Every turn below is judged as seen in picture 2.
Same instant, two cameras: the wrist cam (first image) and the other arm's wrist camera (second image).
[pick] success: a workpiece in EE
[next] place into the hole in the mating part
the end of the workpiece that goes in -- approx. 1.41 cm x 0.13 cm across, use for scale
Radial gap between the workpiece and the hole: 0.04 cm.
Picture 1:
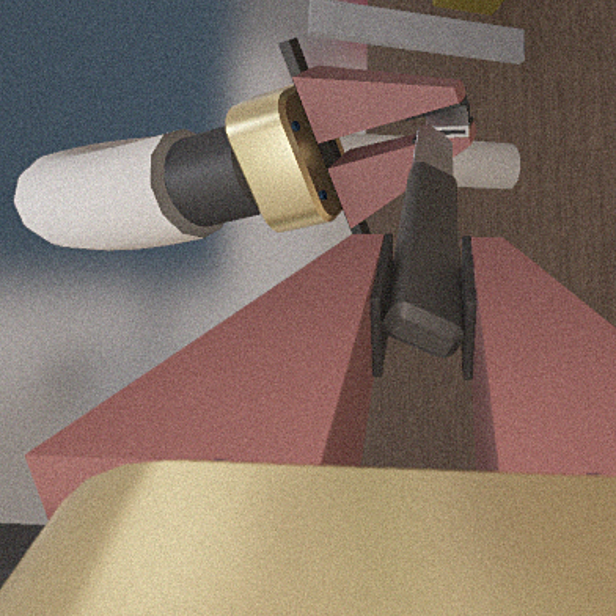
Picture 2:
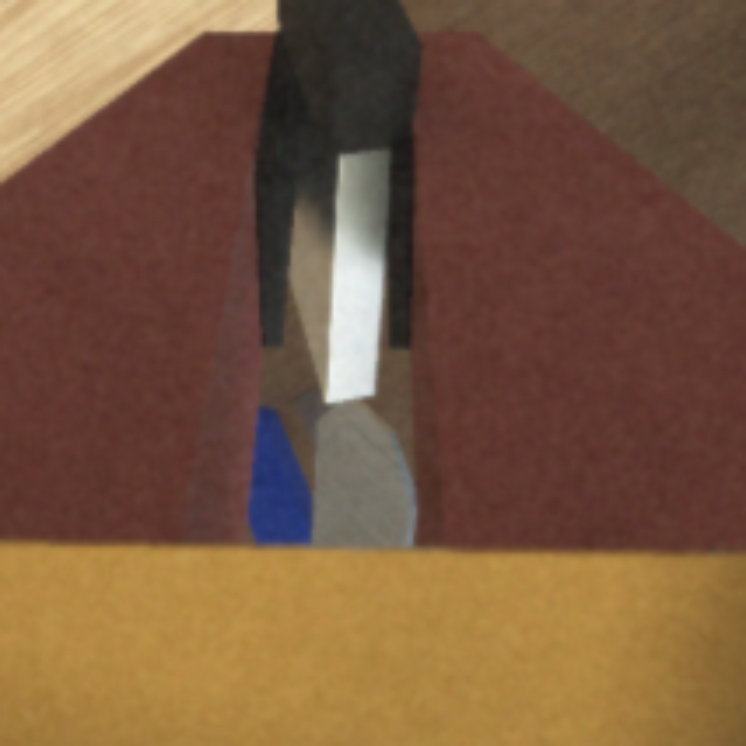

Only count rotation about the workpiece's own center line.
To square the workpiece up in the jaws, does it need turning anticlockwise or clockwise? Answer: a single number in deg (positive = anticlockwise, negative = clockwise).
-26
